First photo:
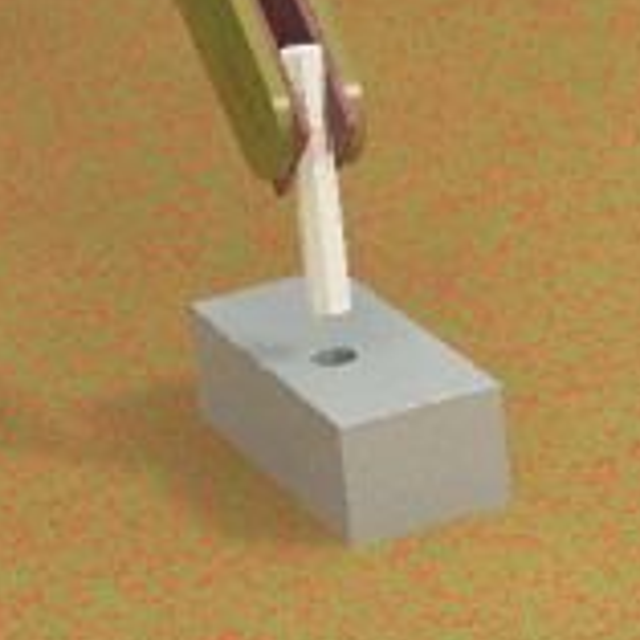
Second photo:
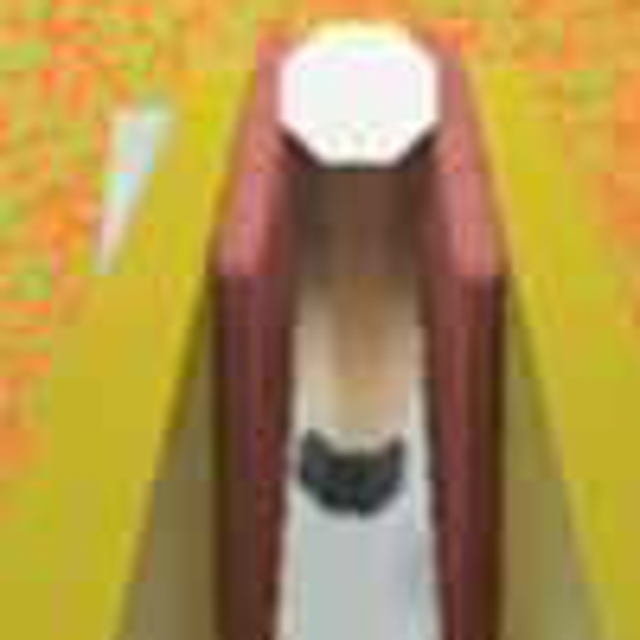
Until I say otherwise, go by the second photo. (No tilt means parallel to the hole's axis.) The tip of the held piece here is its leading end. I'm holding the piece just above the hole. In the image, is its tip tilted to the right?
Yes

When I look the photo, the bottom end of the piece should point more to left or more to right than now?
left

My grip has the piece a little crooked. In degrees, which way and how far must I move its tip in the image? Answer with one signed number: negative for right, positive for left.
2°

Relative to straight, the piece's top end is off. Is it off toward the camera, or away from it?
toward
